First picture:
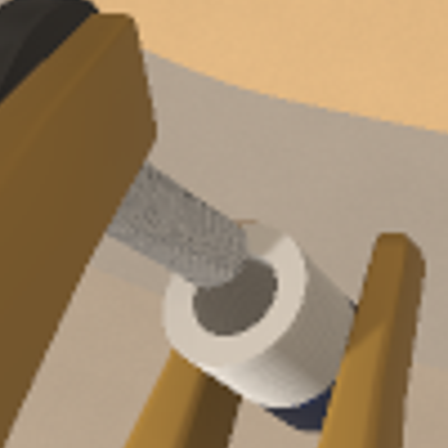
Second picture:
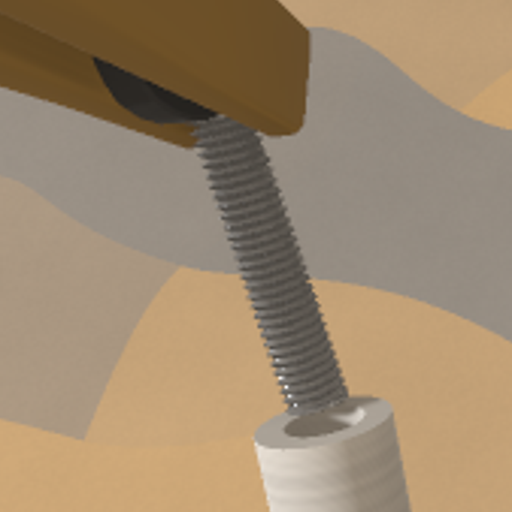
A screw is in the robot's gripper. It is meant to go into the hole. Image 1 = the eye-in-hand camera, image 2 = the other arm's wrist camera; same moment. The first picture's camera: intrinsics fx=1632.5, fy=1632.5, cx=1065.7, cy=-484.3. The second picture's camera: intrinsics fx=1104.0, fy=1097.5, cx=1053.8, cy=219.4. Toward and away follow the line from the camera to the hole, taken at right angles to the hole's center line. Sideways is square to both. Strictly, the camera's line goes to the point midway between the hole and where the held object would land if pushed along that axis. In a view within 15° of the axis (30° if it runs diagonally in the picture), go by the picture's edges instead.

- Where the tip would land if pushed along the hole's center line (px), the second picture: (320, 408)
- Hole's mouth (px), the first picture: (235, 293)
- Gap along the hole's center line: 0 mm

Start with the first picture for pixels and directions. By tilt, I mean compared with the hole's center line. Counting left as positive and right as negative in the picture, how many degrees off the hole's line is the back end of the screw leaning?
7.5°

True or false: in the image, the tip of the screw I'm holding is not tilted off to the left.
True
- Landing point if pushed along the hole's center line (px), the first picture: (219, 257)
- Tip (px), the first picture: (218, 255)

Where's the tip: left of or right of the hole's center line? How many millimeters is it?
Left, 2 mm

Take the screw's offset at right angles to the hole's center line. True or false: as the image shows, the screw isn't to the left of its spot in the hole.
False
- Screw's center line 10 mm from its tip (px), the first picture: (165, 222)
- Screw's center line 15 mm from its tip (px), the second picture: (266, 248)

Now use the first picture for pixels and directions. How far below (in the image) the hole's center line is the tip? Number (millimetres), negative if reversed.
-3

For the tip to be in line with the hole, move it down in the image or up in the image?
Down
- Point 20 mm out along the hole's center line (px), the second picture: (280, 204)
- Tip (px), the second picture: (319, 404)
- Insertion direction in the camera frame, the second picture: [0.00, 0.96, 0.28]
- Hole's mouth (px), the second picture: (324, 421)

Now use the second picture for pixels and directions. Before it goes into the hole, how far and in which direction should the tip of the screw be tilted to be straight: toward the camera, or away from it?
4.9° away from the camera

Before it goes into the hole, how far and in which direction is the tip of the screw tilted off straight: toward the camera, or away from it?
4.9° toward the camera

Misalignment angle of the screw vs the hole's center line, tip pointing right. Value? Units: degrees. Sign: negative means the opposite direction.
5.7
